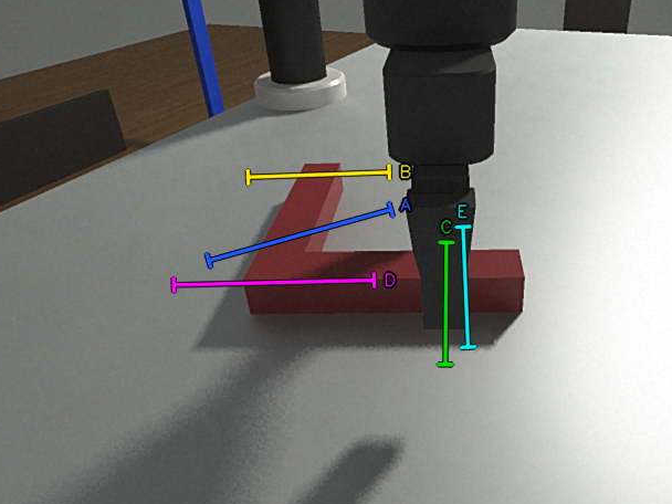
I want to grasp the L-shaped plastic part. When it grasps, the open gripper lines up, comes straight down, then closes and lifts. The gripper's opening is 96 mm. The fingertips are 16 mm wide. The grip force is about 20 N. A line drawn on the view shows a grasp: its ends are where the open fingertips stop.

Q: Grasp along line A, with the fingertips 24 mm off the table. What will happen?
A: The fingers miss it, and close on air.
